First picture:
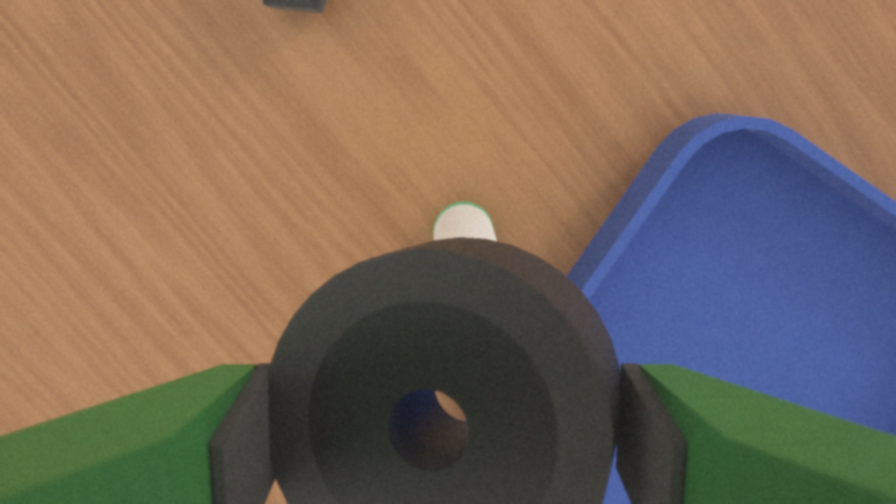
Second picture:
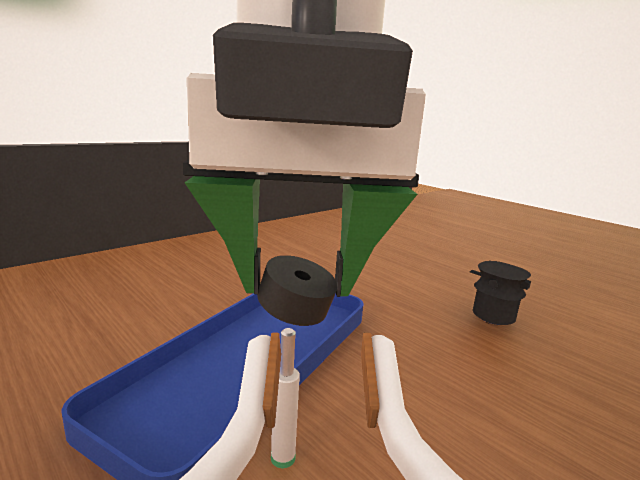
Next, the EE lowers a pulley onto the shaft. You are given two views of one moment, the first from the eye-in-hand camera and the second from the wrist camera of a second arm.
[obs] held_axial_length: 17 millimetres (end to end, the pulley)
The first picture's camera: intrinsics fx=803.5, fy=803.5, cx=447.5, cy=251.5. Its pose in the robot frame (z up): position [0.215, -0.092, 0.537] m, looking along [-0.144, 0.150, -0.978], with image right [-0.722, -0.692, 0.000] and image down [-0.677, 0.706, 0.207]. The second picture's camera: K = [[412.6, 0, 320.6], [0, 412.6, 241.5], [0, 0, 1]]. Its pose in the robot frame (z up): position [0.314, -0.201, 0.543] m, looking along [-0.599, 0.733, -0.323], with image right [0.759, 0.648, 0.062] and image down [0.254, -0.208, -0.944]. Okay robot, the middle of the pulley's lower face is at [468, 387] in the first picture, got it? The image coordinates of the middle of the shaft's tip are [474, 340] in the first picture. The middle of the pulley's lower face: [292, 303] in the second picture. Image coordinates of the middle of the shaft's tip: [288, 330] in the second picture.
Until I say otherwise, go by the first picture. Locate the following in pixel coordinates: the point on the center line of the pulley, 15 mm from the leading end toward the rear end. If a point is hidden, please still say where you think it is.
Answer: [432, 425]
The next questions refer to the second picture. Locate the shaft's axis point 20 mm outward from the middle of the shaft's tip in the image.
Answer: [289, 294]
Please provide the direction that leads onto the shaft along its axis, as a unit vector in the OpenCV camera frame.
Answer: [-0.06, 0.94, 0.32]
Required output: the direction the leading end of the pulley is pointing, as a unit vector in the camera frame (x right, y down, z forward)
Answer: [-0.33, 0.86, 0.39]
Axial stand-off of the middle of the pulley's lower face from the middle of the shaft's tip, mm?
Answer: 15 mm
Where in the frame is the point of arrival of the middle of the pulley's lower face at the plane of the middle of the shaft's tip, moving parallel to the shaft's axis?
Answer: [290, 329]
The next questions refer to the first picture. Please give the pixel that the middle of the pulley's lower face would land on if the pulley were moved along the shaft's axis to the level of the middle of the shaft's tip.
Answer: [465, 346]
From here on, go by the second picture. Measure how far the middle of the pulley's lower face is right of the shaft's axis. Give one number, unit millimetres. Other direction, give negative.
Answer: 1
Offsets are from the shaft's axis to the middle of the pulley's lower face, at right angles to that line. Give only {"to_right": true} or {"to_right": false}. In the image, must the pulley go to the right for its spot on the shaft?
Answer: {"to_right": false}
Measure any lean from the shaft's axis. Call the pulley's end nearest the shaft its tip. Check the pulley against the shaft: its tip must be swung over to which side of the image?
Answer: Right
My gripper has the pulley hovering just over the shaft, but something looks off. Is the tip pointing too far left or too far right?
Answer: Too far left.
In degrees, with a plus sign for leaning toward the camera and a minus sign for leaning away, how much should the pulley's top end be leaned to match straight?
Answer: -6°
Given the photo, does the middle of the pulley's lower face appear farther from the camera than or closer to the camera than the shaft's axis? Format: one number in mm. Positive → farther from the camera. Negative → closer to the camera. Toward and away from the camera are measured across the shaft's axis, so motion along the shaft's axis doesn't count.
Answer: 1
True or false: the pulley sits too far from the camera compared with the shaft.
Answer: True
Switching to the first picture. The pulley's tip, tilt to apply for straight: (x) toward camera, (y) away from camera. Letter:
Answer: x
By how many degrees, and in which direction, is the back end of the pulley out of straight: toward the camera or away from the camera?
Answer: 8°, toward the camera
